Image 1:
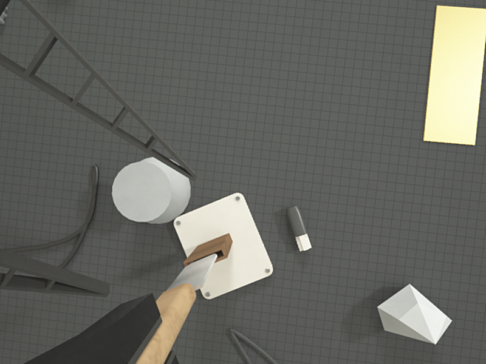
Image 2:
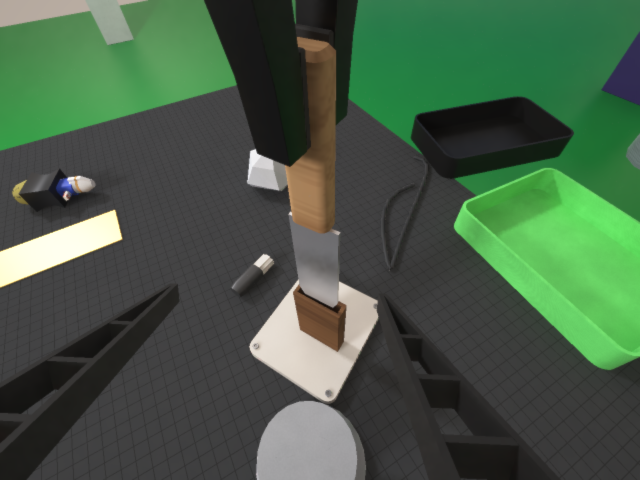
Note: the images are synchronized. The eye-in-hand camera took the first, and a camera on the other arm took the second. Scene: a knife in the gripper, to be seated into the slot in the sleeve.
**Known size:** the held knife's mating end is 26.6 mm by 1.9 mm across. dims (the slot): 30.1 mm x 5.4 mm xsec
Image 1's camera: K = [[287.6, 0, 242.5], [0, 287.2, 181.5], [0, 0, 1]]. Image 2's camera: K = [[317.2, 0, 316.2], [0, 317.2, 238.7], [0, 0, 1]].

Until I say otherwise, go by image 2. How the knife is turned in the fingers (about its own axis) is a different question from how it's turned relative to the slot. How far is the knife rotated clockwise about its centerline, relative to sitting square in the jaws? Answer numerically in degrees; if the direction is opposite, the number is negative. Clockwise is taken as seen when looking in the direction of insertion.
-3
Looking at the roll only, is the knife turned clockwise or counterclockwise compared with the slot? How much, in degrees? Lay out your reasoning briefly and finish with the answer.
Across its tip, its midline runs from (305, 292) to (333, 307)
Matched to the slot, that would run from (305, 292) to (332, 307)
So it's rolled about 1° counterclockwise
Answer: 1° counterclockwise
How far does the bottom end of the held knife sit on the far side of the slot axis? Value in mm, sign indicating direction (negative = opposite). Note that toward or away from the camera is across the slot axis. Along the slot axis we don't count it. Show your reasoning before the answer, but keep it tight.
Image 2: tip at (318, 299), slot at (319, 298)
Image 1: tip at (202, 259), slot at (205, 259)
Let g be the gap along the axis, d the offset away from image 2's camera, and s the offset to the right in image 2
s ≈ -0.2 mm
In image 2 it looks -0.5 mm out along the axis: 0.48 g + 0.88 d = -0.5
In image 1 it looks -2.1 mm across the axis (right is positive): 1.0 d - 0.02 s = -2.1
Solving: g = 2.8 mm, d = -2.1 mm
Answer: -2.1
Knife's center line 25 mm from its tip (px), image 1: (196, 268)
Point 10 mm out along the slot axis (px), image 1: (203, 263)
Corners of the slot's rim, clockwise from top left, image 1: (187, 263), (221, 249), (223, 256), (189, 269)
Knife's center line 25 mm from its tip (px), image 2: (317, 278)
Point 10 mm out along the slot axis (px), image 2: (318, 291)
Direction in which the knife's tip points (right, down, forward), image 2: [0.04, 0.63, 0.77]
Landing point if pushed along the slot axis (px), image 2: (319, 301)
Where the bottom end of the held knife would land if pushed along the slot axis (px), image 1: (203, 258)
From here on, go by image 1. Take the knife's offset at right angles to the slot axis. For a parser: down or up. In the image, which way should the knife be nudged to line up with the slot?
down
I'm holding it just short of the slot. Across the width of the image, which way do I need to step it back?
To the right.
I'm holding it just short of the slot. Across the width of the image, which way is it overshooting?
To the left.
